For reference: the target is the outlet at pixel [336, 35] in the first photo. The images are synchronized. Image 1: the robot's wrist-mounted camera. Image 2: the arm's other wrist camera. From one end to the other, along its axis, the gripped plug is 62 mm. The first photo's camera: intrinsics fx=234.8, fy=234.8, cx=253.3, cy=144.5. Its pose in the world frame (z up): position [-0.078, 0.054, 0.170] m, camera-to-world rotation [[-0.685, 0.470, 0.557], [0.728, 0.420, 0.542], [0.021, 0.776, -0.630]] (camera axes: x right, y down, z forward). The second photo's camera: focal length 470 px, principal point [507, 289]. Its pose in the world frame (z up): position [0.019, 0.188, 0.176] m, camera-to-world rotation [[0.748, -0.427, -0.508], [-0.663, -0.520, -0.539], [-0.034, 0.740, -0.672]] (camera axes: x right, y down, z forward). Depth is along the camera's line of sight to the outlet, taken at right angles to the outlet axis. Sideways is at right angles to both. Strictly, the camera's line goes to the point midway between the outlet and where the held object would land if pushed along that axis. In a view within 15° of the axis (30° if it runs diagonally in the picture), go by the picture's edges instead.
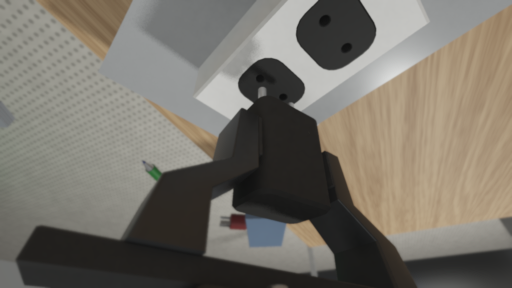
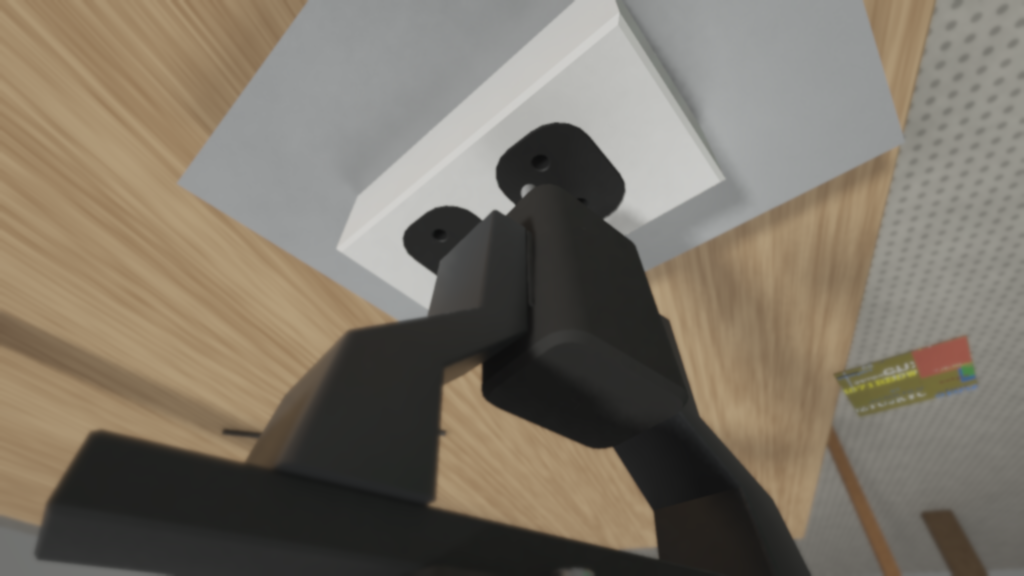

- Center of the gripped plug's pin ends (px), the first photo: [276, 97]
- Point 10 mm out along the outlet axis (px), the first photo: [341, 45]
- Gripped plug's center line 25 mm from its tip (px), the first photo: [278, 134]
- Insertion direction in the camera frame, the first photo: [-0.02, -0.78, 0.63]
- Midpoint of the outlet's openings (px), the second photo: [460, 252]
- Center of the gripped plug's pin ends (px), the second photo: [555, 209]
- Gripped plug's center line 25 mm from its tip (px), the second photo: [565, 268]
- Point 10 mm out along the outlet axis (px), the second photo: [457, 273]
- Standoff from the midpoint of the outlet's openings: 0.0097 m
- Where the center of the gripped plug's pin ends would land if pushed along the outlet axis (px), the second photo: [554, 188]
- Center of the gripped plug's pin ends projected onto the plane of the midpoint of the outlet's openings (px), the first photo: [275, 86]
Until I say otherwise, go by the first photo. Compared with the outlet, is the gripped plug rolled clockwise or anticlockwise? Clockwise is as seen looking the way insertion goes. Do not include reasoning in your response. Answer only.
Anticlockwise
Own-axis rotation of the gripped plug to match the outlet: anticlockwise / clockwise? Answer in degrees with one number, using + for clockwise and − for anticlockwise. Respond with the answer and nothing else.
9.0
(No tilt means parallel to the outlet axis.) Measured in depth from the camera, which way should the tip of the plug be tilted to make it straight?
Away from the camera
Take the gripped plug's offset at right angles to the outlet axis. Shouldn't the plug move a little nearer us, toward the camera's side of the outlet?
Yes
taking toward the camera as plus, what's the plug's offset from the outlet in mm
-16.5 mm
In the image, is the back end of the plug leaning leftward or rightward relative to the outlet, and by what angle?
Leftward, 4.2°
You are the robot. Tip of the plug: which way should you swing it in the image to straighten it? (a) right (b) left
b
